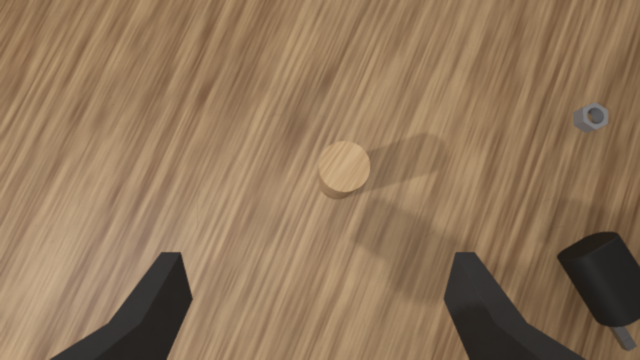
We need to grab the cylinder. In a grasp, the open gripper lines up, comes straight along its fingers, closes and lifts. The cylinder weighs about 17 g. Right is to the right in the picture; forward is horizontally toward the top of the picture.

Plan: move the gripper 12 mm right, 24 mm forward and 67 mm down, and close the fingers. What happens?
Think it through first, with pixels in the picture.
Open fingertips: (257, 212) and (421, 212)
Their height above the table: 24 mm
Way in: clear.
The fingers overlap it by 1 mm from their tips.
They meet a corner or a slope.
That's too steep for friction to hold.
Answer: It slips out as the fingers close.
